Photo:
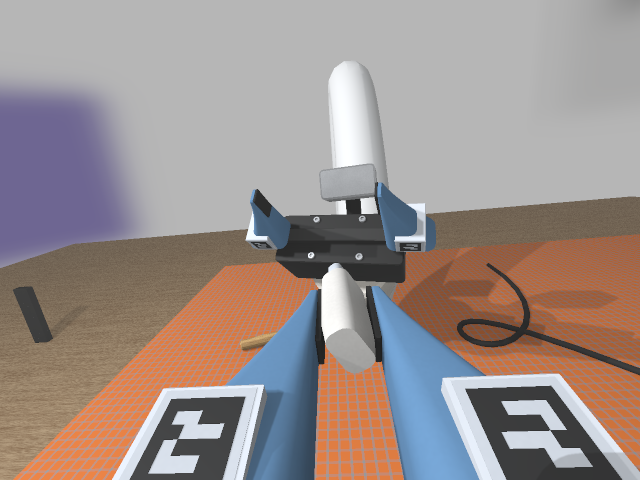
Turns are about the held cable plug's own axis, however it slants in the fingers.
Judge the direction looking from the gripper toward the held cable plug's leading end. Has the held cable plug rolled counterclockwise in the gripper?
yes
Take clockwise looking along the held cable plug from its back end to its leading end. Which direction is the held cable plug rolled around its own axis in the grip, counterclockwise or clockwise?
counterclockwise
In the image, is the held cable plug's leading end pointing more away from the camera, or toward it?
away
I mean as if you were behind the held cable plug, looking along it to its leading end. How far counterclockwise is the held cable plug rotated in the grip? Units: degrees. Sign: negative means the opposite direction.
30
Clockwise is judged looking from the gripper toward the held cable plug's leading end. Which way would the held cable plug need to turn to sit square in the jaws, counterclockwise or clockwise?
clockwise
